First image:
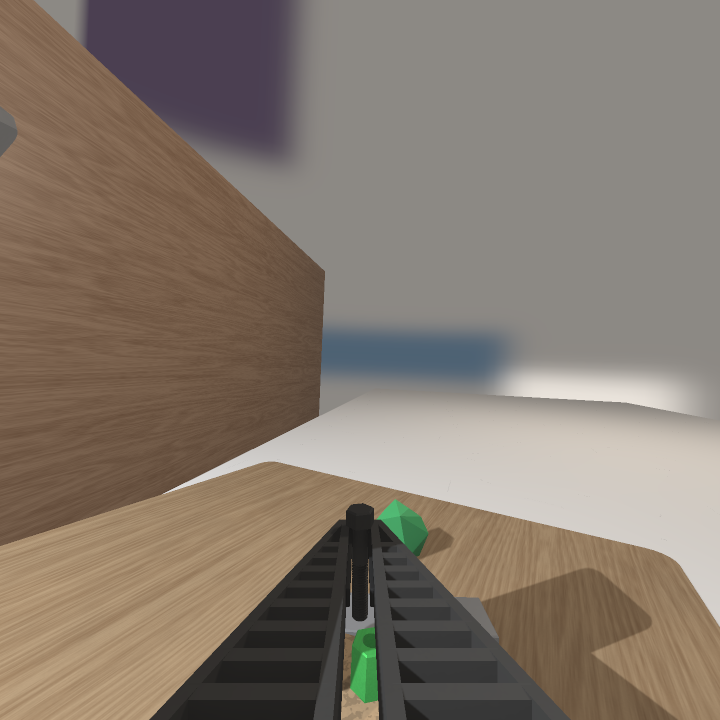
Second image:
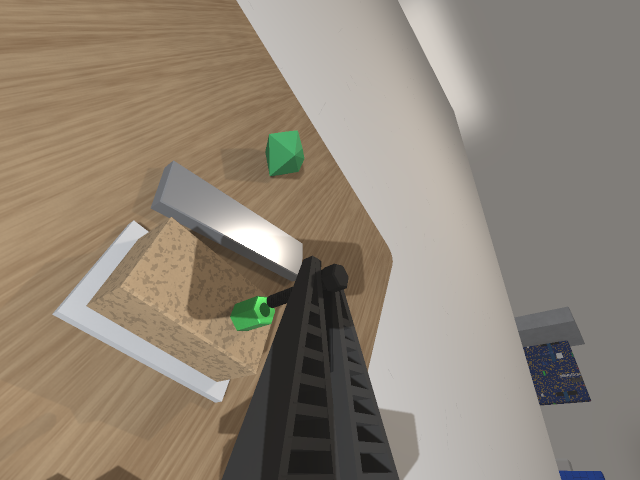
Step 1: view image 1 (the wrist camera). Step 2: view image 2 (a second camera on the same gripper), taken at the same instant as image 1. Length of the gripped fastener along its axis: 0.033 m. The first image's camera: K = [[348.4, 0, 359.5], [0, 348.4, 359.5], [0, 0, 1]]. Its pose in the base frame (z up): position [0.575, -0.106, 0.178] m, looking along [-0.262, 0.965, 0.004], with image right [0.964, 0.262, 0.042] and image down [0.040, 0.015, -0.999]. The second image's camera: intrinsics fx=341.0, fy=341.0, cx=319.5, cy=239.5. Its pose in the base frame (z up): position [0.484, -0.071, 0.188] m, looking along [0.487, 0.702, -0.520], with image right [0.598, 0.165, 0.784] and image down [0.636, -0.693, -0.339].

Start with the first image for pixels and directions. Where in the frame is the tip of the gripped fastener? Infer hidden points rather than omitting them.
(360, 616)

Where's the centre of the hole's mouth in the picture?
(371, 640)

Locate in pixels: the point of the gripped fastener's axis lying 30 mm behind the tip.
(360, 519)

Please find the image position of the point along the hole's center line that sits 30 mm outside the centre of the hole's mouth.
(375, 543)

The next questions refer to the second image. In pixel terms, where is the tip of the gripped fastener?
(271, 301)

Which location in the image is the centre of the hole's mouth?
(264, 309)

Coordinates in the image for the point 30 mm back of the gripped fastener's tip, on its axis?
(333, 278)

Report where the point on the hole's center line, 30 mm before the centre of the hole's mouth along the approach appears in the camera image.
(325, 289)

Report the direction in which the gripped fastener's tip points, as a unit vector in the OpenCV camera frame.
[-0.76, 0.35, 0.55]

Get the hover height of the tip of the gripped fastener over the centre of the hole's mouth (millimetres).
7.3 mm

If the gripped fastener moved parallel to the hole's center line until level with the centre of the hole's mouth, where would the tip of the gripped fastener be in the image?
(257, 306)

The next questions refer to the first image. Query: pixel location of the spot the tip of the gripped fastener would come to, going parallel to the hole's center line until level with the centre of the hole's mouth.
(359, 639)

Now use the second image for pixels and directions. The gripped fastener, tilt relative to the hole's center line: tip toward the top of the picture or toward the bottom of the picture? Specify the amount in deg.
down, 1°

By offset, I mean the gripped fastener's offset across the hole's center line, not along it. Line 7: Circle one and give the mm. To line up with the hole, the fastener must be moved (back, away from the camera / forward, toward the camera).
Back, away from the camera, 3.4 mm

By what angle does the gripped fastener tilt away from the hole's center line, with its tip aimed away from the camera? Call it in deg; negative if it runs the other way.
2

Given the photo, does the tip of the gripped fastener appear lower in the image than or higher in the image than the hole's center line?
higher

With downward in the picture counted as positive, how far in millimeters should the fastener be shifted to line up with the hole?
+2.0 mm
